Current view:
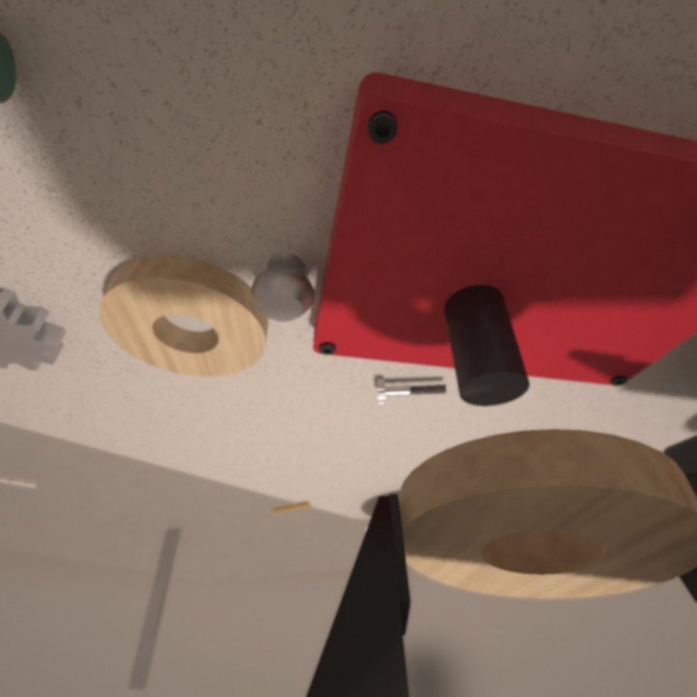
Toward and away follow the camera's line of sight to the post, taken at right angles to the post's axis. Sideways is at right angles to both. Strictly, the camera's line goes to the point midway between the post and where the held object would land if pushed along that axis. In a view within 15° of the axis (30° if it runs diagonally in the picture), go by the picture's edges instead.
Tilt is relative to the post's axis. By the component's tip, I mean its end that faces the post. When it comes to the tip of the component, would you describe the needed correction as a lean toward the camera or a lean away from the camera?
Toward

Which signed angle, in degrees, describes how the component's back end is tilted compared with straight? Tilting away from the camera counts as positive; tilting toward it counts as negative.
-11°

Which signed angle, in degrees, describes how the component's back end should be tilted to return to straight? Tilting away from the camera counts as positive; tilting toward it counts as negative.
+11°

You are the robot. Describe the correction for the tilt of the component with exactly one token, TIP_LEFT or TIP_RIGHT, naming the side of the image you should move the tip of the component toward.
TIP_LEFT

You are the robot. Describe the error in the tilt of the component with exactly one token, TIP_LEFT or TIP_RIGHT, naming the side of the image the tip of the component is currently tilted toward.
TIP_RIGHT

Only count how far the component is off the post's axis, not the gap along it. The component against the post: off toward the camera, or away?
toward the camera

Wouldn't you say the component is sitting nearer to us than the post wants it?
Yes

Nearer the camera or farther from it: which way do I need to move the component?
Farther from it.

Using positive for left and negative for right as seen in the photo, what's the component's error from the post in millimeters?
-2 mm

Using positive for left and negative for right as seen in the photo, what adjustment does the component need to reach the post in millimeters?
+2 mm
